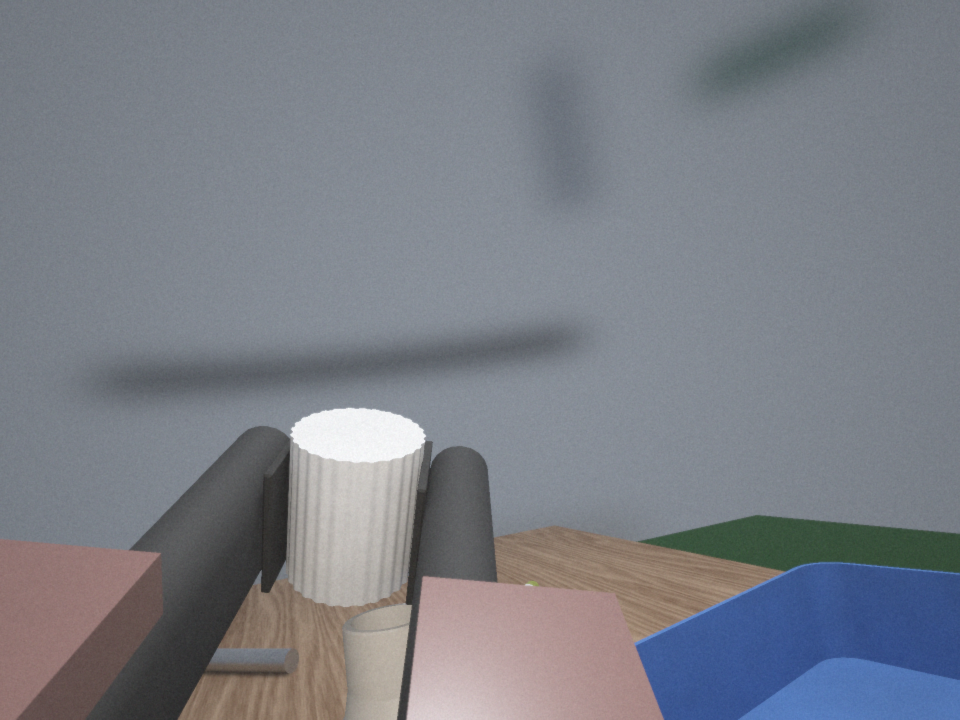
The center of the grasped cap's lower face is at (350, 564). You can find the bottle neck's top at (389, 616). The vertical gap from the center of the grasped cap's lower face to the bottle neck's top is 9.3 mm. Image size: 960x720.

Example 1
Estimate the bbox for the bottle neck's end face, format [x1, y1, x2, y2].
[342, 602, 434, 633]

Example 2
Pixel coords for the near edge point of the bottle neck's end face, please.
(391, 630)

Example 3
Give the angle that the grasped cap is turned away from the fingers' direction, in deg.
90.0 deg

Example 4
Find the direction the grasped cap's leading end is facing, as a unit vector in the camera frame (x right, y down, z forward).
[-0.12, 0.96, 0.26]

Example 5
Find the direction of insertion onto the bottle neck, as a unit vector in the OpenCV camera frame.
[0.13, 0.98, -0.15]

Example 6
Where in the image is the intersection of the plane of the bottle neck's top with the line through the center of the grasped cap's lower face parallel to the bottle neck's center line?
(355, 615)

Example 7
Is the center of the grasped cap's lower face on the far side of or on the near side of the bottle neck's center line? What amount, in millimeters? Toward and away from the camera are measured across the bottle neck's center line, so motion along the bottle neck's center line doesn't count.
Far side, 5 mm

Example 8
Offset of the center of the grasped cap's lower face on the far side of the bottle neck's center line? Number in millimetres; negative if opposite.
5

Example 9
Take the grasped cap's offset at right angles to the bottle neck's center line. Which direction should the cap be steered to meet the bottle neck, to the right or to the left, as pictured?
It should be steered to the right.

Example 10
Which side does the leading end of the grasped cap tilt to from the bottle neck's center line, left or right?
Left

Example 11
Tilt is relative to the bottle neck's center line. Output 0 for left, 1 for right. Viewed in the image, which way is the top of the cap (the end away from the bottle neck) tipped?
1

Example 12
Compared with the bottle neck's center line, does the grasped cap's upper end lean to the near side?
Yes
